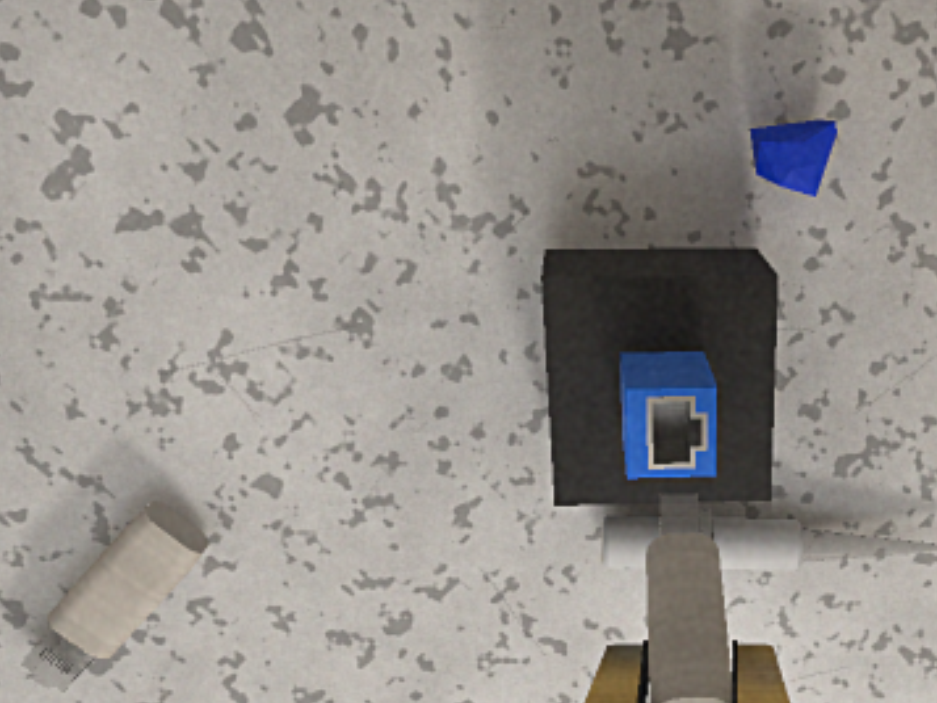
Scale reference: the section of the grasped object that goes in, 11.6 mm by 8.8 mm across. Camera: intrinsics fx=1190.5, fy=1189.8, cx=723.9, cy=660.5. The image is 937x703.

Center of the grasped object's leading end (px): [679, 521]
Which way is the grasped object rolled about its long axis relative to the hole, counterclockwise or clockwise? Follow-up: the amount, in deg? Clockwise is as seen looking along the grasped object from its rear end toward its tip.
Counterclockwise, 1°
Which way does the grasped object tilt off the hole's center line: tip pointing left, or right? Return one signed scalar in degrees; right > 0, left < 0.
+5
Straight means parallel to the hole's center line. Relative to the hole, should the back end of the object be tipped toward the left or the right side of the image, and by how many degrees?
Toward the right side, 5 degrees
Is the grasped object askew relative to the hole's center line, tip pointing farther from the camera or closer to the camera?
Closer
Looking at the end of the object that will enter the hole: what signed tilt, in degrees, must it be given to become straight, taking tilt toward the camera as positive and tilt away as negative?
-12°
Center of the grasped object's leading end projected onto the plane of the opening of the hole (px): [669, 471]
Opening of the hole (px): [671, 433]
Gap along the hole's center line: 2.62 cm
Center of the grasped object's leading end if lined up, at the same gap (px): [682, 479]
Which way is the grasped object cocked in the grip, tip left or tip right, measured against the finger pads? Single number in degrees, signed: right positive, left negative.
-4
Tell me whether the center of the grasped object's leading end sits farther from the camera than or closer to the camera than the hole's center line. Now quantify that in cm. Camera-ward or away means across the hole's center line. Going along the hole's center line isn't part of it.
Farther, 0.75 cm
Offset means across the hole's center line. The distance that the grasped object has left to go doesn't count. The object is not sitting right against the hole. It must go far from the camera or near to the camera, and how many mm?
Near to the camera, by 7.5 mm.
